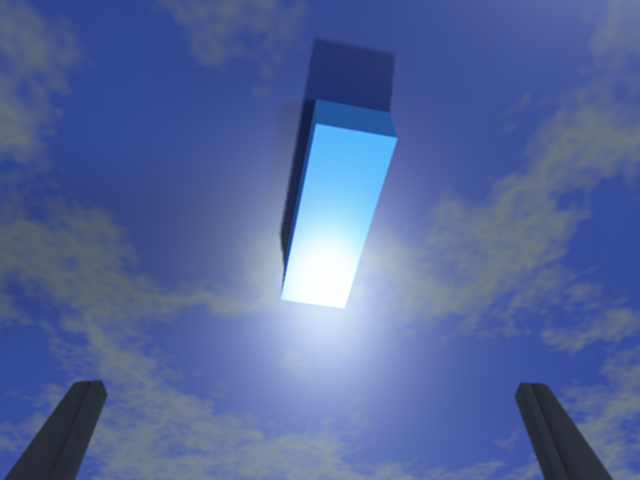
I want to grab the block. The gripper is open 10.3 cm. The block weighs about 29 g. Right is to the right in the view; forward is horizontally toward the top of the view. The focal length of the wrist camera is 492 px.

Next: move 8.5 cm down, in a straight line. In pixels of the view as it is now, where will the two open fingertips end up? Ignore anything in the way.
(180, 197) and (446, 200)

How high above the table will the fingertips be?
-0.8 cm

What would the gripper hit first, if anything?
The table
